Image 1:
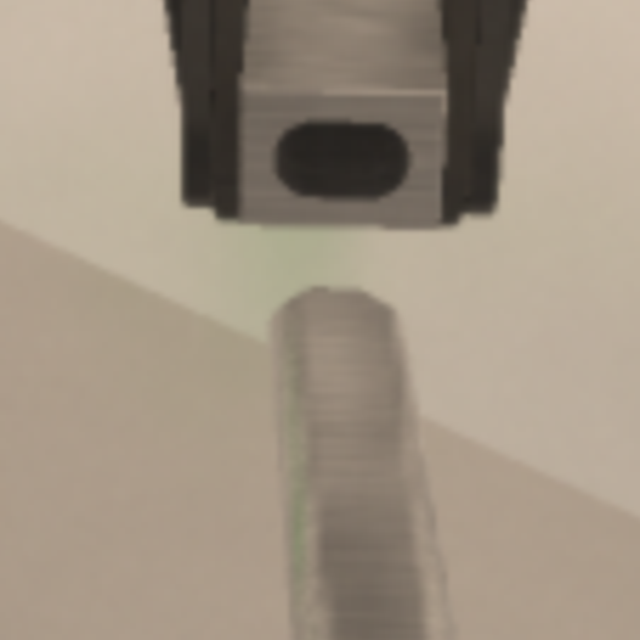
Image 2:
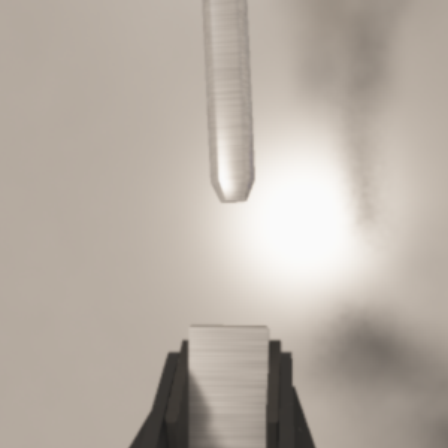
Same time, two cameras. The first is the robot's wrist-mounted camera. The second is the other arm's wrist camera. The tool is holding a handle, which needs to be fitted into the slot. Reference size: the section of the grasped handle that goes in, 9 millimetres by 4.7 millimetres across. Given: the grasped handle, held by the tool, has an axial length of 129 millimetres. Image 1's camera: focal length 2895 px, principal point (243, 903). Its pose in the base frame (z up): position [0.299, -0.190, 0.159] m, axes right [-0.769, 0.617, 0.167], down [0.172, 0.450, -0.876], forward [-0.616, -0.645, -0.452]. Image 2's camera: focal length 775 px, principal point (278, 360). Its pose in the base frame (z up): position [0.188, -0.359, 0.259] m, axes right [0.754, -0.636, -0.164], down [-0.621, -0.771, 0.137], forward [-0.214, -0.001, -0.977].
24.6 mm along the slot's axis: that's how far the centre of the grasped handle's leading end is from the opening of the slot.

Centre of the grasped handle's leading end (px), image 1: (334, 308)
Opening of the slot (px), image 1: (341, 160)
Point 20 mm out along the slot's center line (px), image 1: (341, 263)
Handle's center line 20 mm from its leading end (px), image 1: (349, 435)
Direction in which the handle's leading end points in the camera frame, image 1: [-0.02, -0.57, 0.82]
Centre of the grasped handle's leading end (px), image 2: (233, 201)
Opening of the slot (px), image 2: (230, 326)
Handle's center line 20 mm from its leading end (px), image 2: (229, 99)
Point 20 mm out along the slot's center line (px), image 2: (231, 223)
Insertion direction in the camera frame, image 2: [0.00, 1.00, 0.01]
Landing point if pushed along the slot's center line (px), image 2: (233, 326)
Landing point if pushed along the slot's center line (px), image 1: (334, 177)
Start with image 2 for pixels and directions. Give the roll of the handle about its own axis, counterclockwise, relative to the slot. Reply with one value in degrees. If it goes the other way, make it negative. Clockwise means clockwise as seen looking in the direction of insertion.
-2.7
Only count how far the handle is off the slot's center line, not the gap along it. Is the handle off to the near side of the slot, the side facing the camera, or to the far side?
far
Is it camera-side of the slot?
No.
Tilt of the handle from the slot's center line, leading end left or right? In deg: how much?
2.8° right
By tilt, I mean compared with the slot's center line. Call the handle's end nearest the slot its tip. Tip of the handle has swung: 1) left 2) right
2
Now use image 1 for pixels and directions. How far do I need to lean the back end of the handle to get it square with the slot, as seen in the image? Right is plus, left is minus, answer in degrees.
-2.8°
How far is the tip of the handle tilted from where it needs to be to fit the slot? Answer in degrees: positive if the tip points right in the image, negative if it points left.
-2.8°
